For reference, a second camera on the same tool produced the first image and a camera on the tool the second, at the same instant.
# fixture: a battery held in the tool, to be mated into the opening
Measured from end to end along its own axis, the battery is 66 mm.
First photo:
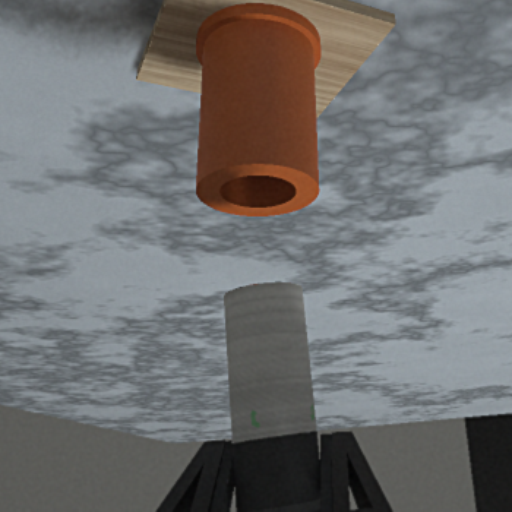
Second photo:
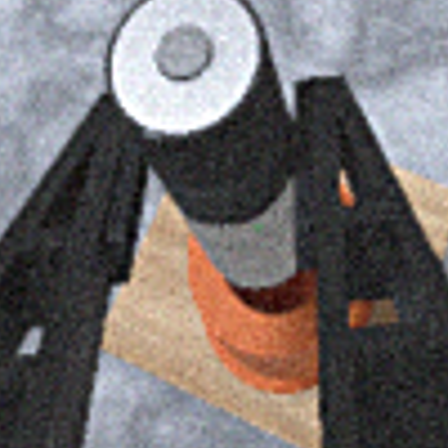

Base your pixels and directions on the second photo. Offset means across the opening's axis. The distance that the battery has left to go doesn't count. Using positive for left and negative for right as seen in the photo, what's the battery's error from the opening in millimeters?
+1.3 mm
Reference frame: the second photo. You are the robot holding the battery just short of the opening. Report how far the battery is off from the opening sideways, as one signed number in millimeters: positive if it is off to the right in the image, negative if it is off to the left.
-1.3 mm
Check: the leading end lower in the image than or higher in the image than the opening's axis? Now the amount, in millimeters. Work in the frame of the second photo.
0.0 mm
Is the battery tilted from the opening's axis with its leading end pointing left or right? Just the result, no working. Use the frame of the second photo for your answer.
right
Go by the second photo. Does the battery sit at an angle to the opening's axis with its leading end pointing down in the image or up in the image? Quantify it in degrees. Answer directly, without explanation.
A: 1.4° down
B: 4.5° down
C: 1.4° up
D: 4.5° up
B
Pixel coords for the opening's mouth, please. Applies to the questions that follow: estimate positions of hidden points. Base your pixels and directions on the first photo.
(258, 192)
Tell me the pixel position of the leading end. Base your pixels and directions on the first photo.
(263, 291)
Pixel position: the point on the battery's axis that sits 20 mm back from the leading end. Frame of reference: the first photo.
(270, 379)
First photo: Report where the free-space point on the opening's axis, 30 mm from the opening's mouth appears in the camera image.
(257, 309)
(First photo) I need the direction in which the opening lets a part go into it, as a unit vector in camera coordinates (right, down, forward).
[-0.07, -0.88, 0.47]
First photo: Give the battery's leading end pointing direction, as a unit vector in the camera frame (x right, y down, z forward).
[-0.14, -0.91, 0.38]
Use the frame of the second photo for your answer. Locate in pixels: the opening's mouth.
(276, 251)
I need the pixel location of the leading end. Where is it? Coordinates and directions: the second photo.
(260, 221)
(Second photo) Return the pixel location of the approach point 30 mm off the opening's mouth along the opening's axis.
(267, 215)
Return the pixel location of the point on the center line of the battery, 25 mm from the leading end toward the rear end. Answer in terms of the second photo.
(237, 169)
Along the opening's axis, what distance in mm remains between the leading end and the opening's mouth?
25.7 mm
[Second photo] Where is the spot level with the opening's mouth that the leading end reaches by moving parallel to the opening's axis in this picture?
(269, 251)
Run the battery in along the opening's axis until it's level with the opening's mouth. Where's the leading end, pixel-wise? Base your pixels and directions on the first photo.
(263, 192)
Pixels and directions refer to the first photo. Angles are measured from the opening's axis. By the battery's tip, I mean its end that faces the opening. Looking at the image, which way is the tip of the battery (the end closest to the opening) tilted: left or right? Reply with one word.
left
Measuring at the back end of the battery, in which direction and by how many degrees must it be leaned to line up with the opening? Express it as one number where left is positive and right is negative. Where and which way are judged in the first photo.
+4.7°
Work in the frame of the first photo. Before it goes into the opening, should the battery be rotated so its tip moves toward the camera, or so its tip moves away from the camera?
It should be rotated so its tip moves away from the camera.
